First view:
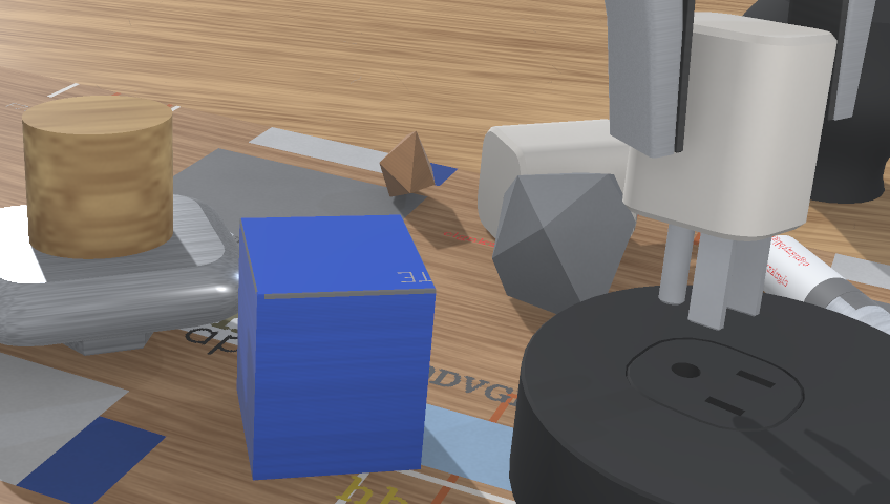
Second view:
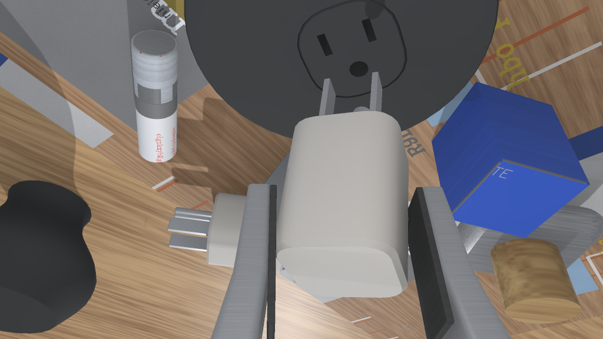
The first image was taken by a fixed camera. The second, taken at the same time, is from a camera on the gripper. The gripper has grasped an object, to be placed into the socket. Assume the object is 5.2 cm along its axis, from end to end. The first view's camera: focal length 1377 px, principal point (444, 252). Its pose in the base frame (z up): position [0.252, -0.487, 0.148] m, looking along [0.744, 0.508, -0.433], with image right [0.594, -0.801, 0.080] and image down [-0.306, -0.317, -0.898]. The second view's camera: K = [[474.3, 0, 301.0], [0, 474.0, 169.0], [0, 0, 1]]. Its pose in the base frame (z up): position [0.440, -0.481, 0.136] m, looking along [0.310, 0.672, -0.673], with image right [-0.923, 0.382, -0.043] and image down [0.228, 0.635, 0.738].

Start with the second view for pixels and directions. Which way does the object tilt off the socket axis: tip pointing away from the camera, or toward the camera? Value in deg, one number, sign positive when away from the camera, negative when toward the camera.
-6.8

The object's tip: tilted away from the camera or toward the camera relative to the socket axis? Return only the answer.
Toward

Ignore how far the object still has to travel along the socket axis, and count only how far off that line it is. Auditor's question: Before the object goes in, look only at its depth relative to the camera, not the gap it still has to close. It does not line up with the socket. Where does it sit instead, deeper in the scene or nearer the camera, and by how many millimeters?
Deeper in the scene, 5.9 mm

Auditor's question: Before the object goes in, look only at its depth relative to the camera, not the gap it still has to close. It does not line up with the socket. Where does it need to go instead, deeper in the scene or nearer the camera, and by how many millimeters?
Nearer the camera, 5.9 mm

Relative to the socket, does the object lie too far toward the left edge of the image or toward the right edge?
It lies too far toward the right edge.

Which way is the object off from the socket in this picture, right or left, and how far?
Right, 0.7 mm

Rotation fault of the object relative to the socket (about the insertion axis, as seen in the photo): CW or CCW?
CW

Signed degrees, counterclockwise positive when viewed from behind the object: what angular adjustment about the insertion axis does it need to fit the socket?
+5.4
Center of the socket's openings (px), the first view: (714, 381)
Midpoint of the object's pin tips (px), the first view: (698, 310)
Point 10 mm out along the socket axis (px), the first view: (724, 333)
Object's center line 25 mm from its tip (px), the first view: (719, 176)
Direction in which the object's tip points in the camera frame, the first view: [-0.09, 0.95, 0.28]
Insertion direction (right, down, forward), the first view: [-0.08, 0.90, 0.43]
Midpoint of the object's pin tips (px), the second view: (357, 96)
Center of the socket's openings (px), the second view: (352, 52)
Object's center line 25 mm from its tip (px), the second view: (350, 171)
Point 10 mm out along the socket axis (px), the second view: (353, 74)
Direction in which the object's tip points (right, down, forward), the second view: [0.13, -0.81, 0.57]
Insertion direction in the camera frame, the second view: [0.04, -0.74, 0.67]
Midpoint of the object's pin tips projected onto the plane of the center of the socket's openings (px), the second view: (356, 69)
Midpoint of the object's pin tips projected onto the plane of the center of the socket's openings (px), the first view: (688, 368)

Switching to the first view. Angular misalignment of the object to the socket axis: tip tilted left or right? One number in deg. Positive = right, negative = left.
1.7

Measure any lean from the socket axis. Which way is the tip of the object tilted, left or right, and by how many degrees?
Right, 1.7 degrees

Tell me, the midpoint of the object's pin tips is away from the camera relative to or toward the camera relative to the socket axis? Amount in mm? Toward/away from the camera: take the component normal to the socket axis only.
2.9 mm away

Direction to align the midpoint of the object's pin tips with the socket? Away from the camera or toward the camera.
Toward
